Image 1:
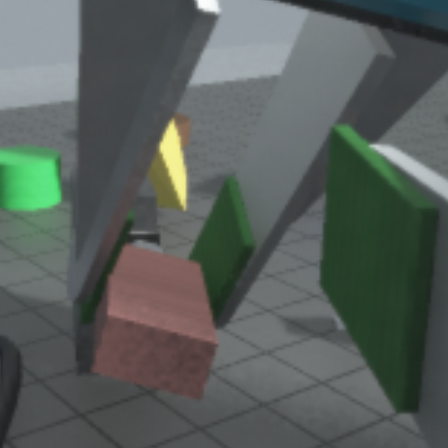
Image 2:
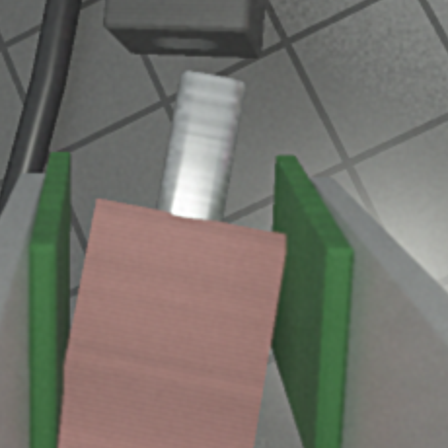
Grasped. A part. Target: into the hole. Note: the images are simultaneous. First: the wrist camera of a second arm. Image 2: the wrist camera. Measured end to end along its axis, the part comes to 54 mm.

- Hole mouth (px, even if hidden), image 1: (125, 258)
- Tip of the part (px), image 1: (146, 249)
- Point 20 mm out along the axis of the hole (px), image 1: (134, 291)
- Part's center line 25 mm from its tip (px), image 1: (149, 292)
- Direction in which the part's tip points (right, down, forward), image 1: [0.06, -0.15, 0.99]
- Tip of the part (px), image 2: (213, 78)
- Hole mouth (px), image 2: (184, 43)
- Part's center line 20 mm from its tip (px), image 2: (180, 260)
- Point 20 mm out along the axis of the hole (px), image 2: (169, 218)
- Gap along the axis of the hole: 4.7 mm
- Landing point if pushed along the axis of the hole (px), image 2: (217, 36)
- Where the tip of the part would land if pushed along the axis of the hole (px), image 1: (143, 242)
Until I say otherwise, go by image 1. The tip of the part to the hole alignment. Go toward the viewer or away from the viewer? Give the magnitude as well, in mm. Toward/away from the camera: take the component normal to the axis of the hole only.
2.4 mm away
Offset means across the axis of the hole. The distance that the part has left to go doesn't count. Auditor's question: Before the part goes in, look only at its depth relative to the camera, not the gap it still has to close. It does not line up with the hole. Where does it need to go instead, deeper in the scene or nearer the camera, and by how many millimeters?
Deeper in the scene, 2.4 mm
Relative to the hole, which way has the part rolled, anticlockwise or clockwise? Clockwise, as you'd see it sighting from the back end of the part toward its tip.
Clockwise
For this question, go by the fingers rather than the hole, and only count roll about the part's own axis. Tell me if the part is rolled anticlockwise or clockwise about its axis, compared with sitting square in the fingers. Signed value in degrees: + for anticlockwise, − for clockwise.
0
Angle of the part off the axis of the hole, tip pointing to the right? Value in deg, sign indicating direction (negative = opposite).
5
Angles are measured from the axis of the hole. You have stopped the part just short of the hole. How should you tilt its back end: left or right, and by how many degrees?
Right, 5°
